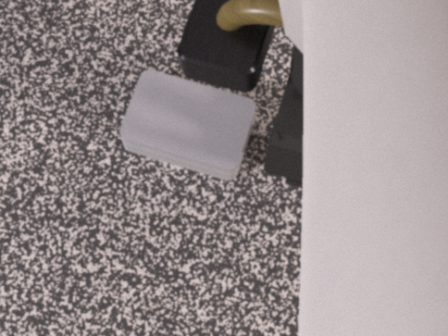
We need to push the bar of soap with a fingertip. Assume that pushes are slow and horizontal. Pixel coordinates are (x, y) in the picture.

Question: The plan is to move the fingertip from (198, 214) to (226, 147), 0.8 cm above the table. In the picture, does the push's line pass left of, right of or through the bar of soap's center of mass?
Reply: Right of it

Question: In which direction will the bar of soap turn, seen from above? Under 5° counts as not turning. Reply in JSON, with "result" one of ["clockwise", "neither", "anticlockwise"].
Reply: {"result": "anticlockwise"}
